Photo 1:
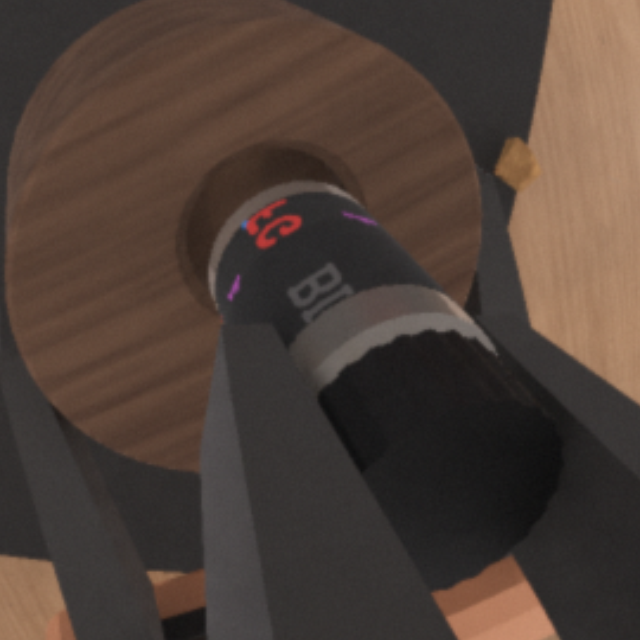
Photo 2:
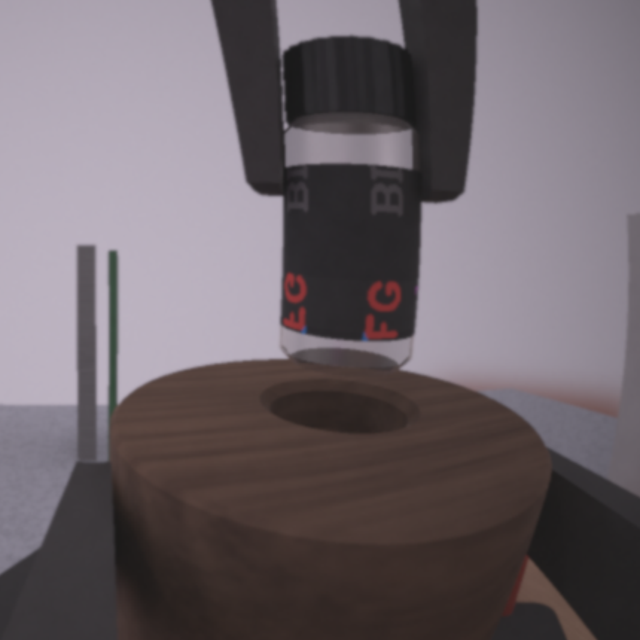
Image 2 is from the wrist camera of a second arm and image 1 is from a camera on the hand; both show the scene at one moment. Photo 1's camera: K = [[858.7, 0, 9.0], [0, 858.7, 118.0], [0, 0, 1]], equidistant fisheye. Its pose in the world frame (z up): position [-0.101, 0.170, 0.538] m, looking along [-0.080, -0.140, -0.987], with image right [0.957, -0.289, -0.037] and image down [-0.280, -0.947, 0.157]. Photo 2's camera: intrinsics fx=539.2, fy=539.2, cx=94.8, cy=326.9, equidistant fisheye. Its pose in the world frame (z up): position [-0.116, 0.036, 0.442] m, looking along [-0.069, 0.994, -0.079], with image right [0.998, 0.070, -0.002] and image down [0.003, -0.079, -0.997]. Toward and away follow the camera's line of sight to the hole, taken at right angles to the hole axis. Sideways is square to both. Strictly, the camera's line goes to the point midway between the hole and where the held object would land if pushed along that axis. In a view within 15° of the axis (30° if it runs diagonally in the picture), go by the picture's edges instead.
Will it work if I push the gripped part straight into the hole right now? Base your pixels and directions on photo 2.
Yes. It's lined up and straight, so slide it straight in.
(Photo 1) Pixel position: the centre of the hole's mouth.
[274, 236]
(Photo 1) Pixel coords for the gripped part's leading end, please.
[289, 258]
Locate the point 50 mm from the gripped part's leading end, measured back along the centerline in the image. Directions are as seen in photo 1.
[442, 489]
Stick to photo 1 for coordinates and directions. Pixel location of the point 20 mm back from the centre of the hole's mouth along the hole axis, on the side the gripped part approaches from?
[318, 299]
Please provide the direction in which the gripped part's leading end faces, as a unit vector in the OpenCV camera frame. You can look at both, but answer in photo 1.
[0.01, -0.27, 0.96]
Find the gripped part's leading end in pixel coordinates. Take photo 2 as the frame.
[344, 360]
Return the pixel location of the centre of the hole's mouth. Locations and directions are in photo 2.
[340, 402]
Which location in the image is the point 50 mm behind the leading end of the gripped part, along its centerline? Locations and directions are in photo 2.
[347, 70]
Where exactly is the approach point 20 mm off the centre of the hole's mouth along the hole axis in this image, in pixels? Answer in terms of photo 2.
[349, 290]
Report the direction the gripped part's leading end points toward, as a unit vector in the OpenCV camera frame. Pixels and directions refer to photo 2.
[0.02, 0.98, 0.20]
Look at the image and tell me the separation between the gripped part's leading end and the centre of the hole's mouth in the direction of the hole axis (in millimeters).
7.7 mm
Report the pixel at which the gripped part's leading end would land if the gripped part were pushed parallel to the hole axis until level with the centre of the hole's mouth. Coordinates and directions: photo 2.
[340, 402]
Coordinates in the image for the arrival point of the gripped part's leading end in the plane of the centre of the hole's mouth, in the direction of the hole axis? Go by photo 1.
[274, 236]
